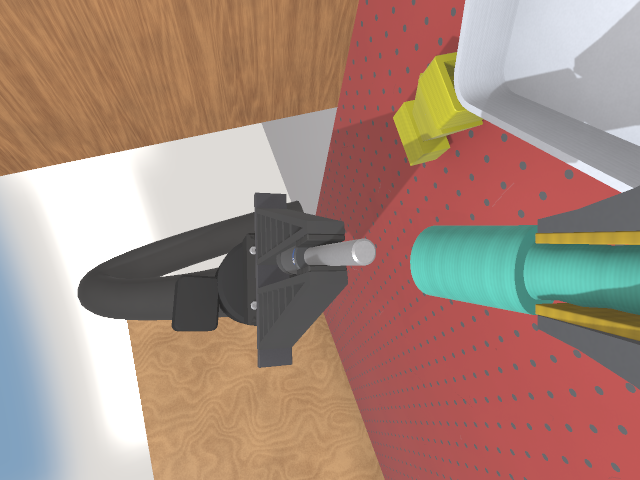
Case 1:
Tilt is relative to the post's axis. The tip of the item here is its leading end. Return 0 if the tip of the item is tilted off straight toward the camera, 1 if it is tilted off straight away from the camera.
0

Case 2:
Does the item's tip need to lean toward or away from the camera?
It needs to lean away from the camera.

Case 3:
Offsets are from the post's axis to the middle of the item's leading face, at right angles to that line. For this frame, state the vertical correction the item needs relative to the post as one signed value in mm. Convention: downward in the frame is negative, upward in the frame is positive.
+3 mm

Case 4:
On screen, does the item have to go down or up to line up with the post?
Up

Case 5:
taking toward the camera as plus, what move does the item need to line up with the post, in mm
+2 mm

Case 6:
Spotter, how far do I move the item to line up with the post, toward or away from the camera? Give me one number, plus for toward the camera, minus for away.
+2 mm

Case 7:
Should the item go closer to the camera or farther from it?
Closer

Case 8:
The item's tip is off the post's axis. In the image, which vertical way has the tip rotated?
Up

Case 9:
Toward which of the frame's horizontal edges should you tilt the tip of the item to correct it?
Toward the bottom edge

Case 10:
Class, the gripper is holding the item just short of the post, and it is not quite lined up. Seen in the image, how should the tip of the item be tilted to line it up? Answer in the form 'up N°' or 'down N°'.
down 6°
